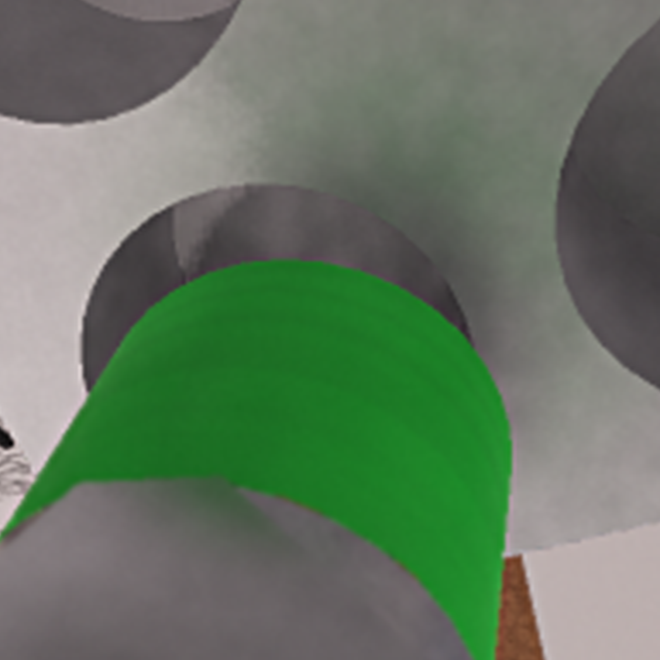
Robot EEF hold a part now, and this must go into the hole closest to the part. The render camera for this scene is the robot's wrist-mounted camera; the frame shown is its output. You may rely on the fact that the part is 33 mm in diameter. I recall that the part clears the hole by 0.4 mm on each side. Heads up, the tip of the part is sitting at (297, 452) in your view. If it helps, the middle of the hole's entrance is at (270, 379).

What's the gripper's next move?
Move the part 4 mm to the left and 1 mm toward the viewer. Then slide it straight in.
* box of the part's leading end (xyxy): [102, 257, 511, 613]
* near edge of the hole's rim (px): (336, 196)
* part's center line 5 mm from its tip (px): (285, 486)
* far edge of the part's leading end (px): (239, 598)
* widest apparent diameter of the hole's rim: 401 px
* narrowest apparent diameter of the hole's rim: 350 px
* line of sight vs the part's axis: 33 degrees
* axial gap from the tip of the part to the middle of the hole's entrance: 8 mm
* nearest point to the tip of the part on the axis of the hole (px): (250, 426)
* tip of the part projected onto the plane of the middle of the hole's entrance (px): (314, 404)
